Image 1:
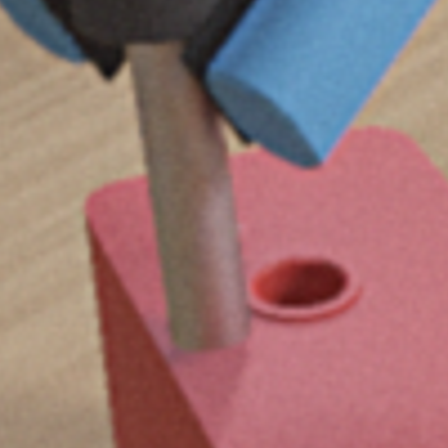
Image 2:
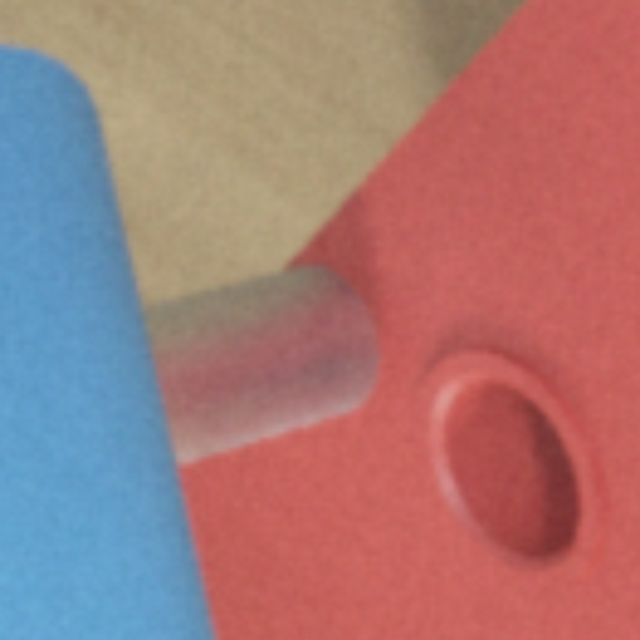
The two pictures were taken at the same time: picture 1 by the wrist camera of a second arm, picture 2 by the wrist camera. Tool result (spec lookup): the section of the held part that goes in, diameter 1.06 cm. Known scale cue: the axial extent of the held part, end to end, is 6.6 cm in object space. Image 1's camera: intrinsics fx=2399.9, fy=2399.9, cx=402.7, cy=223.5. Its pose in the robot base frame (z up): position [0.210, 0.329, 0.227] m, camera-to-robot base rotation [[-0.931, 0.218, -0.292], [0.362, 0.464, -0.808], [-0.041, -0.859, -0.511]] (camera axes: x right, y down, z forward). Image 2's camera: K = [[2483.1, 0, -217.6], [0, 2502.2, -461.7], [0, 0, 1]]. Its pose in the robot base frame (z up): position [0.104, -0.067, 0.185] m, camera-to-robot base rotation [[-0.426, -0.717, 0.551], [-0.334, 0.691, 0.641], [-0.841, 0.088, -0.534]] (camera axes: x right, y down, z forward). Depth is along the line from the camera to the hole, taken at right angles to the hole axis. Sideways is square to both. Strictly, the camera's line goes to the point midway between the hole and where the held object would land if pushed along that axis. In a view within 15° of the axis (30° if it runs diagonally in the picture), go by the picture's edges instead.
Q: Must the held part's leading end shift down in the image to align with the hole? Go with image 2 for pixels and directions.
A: yes
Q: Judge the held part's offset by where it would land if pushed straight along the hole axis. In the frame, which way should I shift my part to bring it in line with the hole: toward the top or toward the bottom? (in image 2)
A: bottom
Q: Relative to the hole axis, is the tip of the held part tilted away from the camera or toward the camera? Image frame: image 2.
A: away
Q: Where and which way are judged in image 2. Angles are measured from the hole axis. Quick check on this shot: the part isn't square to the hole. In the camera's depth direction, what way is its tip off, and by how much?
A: Away from the camera, 7°
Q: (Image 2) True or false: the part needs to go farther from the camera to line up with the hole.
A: False
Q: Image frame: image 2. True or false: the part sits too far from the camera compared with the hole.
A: True
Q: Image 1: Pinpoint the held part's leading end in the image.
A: (211, 333)
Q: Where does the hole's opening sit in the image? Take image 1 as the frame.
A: (300, 282)
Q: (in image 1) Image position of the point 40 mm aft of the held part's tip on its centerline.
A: (169, 39)
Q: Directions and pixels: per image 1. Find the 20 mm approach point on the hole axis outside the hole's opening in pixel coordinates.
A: (290, 150)
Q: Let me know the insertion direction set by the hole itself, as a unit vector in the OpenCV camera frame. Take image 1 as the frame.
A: [0.04, 0.86, 0.51]
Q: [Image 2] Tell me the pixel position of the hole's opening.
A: (503, 471)
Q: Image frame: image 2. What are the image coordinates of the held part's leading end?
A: (323, 338)
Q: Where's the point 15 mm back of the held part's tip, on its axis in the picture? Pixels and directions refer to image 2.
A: (182, 378)
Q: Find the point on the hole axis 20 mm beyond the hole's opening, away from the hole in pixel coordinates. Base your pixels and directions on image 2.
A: (291, 561)
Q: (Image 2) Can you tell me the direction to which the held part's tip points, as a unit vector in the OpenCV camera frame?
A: [0.79, 0.01, 0.61]
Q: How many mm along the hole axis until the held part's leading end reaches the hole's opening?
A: 0.8 mm
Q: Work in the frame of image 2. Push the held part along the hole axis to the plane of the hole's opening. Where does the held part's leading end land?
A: (331, 335)
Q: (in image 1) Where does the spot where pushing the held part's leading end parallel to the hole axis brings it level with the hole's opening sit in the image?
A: (211, 338)
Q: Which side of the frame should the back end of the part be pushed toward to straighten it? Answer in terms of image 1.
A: Right
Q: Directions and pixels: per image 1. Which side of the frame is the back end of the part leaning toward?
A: Left
